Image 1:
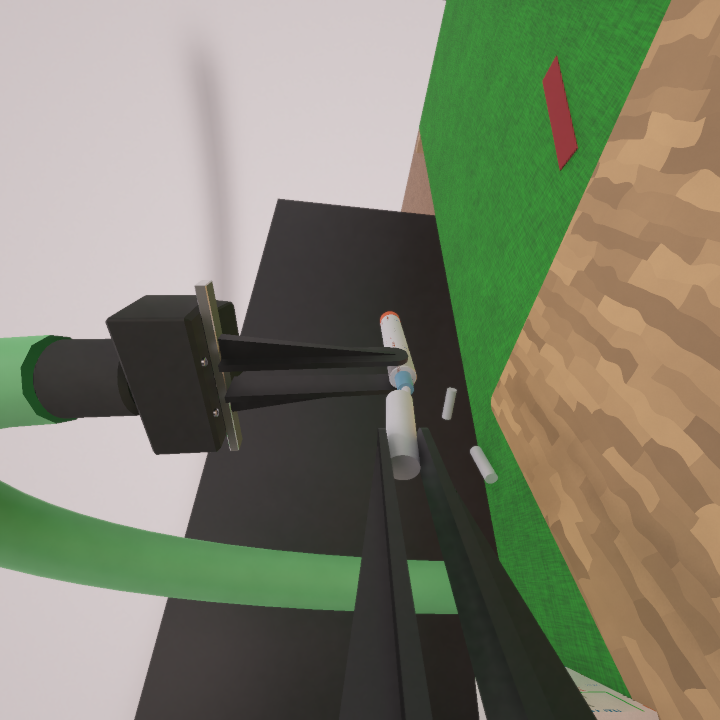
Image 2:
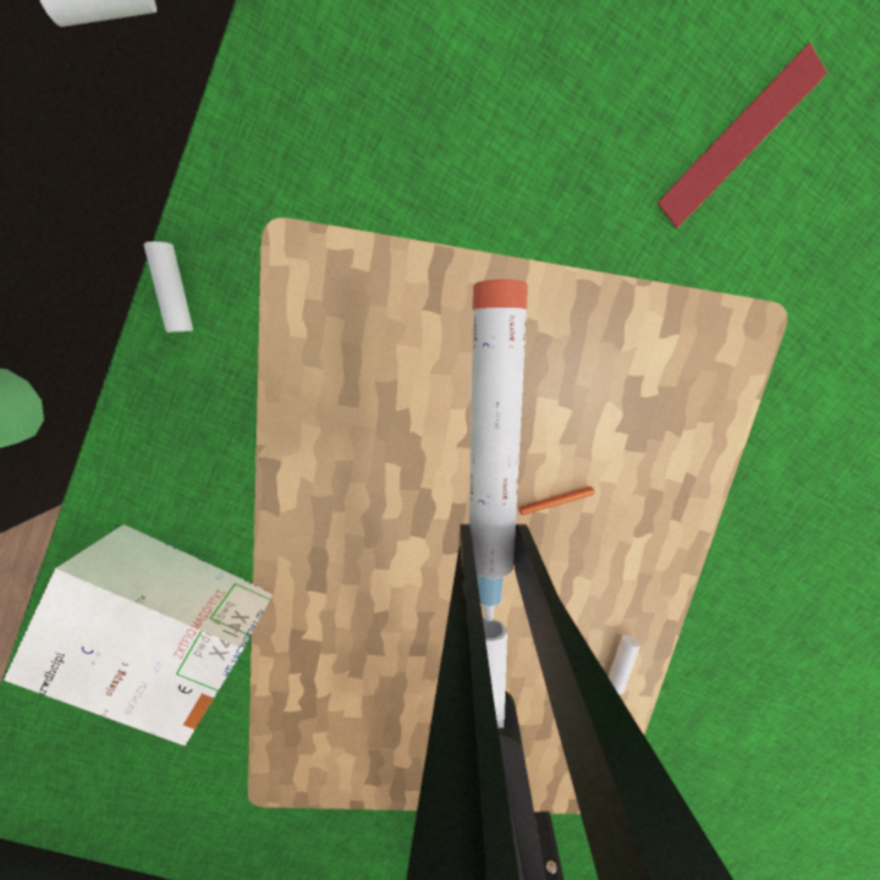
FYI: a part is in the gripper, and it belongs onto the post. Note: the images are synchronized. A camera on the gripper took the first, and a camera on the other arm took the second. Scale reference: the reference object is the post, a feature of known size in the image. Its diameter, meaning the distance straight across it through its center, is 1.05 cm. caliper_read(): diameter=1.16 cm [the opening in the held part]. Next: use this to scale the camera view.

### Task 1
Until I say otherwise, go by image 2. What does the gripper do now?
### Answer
Tilt the part's back end 4 degrees to the far side, pivoting on its leading end. Shift the part 0.49 cm to the far side. Then guide it straight on.
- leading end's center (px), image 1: (399, 400)
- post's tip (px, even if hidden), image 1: (407, 398)
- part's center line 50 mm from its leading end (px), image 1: (402, 467)
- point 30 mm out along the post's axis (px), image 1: (416, 434)
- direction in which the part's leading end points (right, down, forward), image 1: [0.07, -0.48, 0.87]
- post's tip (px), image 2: (488, 618)
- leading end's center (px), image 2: (487, 628)
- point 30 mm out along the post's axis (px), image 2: (486, 682)
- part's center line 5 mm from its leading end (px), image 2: (487, 640)
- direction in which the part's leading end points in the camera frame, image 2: [0.01, -0.99, -0.16]
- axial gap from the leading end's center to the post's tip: 0.07 cm
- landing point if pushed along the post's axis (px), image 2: (487, 627)
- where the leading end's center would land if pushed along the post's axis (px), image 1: (399, 399)

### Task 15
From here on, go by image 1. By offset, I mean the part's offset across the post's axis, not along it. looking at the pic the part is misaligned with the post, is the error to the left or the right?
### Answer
to the left

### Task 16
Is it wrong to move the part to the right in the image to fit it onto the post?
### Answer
No
